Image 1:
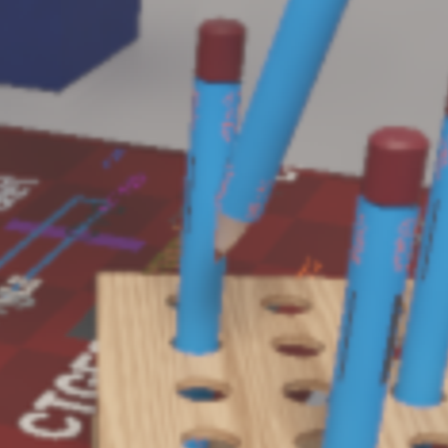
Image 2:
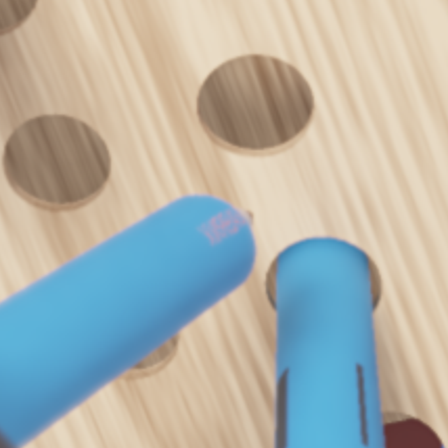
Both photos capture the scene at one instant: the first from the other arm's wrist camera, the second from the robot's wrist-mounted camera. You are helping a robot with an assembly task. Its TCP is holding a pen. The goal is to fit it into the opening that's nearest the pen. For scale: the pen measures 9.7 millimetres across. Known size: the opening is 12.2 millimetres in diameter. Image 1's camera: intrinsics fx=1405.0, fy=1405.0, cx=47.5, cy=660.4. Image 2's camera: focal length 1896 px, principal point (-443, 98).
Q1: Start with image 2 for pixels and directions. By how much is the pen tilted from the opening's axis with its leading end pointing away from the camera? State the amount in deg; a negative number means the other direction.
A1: +9

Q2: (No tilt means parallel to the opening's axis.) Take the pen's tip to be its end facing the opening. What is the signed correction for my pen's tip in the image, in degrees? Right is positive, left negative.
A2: -17°

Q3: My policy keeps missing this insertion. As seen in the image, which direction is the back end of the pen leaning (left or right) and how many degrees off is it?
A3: Left, 17 degrees

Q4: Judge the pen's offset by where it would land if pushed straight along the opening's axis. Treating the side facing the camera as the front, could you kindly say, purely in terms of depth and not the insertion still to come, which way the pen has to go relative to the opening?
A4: Toward the front

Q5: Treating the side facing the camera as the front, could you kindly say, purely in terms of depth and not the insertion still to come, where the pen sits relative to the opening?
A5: Behind it

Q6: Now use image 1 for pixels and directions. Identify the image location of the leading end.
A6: (216, 260)

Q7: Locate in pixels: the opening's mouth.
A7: (202, 389)

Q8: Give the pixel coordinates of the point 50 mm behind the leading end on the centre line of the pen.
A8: (309, 24)

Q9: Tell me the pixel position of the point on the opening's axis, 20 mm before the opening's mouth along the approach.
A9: (210, 299)

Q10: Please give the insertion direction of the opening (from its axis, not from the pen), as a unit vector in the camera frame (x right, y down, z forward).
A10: [-0.01, 0.79, 0.61]

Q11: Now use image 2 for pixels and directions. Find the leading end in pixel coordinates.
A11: (248, 215)

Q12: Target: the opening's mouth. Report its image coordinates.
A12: (255, 106)

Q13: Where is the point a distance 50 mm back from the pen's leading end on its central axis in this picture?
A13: (36, 355)

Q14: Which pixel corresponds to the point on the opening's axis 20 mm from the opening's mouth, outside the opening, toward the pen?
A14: (251, 174)

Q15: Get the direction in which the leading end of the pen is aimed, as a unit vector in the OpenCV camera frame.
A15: [0.61, -0.17, 0.78]

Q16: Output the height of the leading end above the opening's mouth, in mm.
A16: 27.8 mm

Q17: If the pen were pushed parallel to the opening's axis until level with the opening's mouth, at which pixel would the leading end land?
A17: (253, 116)

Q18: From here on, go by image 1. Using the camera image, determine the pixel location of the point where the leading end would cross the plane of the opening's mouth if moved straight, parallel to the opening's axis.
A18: (205, 387)

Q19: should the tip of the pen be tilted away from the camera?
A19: no

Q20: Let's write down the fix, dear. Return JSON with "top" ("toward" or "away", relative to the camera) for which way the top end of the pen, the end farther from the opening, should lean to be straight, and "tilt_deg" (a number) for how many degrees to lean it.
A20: {"top": "away", "tilt_deg": 13}

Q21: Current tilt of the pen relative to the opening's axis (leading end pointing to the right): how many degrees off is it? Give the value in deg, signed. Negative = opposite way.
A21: -14
